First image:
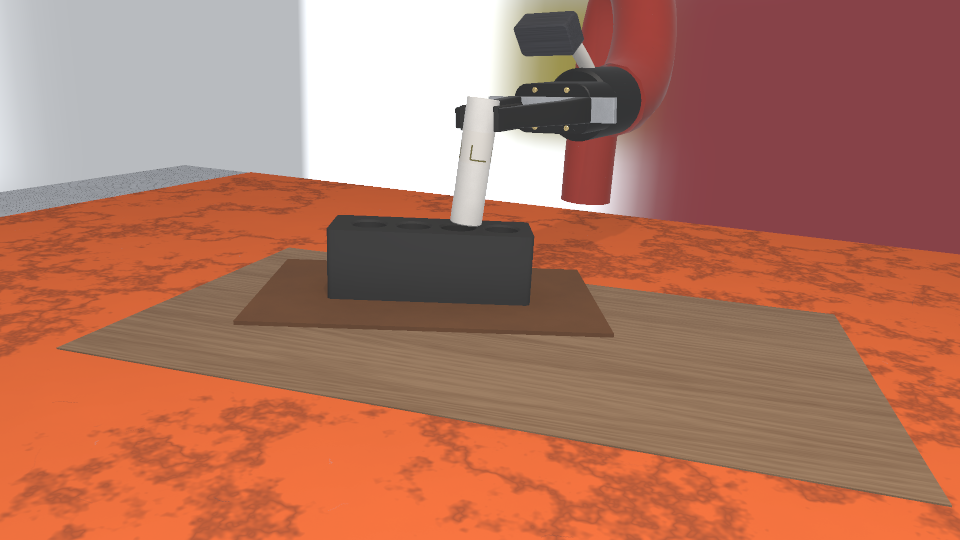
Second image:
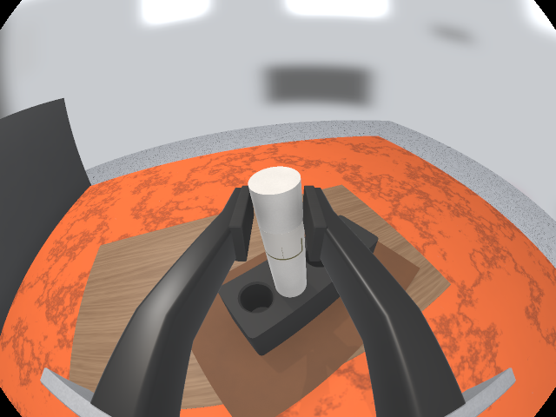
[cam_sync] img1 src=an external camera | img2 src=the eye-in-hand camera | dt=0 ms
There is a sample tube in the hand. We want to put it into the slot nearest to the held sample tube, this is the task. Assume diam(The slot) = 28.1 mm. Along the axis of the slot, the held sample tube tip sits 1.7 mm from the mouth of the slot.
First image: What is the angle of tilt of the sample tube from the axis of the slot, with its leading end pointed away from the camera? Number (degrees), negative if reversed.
-1
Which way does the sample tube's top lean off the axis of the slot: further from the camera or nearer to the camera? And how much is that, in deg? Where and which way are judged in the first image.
further, 1°
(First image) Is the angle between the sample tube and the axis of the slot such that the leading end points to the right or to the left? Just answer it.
left
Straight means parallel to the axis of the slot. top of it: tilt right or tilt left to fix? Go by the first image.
left
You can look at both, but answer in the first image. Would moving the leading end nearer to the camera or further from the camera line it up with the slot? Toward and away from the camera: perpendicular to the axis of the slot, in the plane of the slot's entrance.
nearer
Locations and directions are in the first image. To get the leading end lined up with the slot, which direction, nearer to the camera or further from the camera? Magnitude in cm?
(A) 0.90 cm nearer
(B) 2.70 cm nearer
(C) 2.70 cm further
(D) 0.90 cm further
A
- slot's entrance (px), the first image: (457, 227)
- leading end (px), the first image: (465, 223)
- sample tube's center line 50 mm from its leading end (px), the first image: (474, 164)
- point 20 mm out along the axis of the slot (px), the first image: (458, 203)
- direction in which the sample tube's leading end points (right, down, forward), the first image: [-0.15, 0.95, 0.26]
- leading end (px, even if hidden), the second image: (290, 284)
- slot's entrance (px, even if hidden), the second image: (290, 274)
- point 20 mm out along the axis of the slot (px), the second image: (290, 260)
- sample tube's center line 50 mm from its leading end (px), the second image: (285, 247)
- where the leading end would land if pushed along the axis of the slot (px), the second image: (290, 285)
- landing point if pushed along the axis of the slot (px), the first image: (465, 225)
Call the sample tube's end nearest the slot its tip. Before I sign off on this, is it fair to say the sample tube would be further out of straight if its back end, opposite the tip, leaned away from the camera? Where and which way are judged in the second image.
No
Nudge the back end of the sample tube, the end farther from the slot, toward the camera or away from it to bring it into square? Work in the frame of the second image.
Away from it
